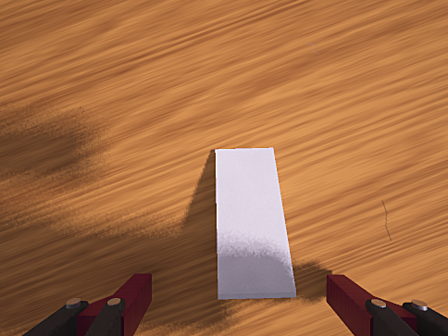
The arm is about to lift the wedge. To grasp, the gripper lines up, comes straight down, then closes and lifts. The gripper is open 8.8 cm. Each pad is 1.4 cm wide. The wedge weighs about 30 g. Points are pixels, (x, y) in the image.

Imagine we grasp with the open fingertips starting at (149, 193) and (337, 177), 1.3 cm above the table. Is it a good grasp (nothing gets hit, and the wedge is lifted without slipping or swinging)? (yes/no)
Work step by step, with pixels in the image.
Way in: clear.
The fingers overlap it by 0.4 cm from their tips.
Width at the pads: 2.9 cm
Once gripped, the pads press on it head-on.
Weight: about 30 g
Center of mass: (248, 227), 1.6 cm horizontally from the middle of where it's gripped
The pads can hold that.
Answer: yes
